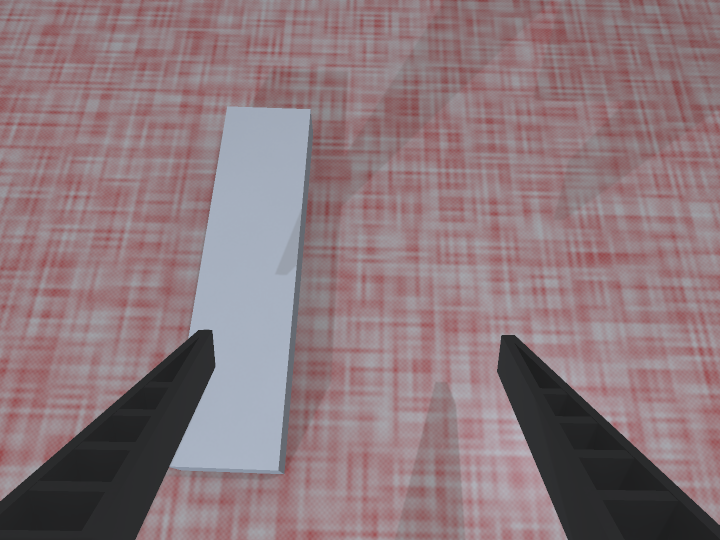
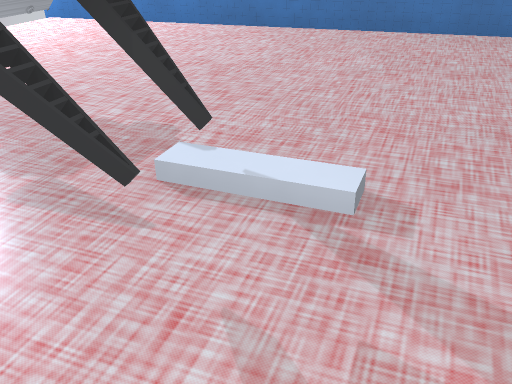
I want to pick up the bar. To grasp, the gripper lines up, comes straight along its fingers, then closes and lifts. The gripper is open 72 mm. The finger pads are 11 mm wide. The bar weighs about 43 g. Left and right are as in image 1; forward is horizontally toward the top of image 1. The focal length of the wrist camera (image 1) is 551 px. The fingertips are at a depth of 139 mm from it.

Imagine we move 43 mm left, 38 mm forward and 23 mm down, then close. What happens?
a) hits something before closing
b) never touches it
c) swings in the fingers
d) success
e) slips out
d

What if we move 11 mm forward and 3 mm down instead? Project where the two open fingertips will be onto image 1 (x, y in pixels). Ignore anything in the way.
(221, 309) and (491, 314)
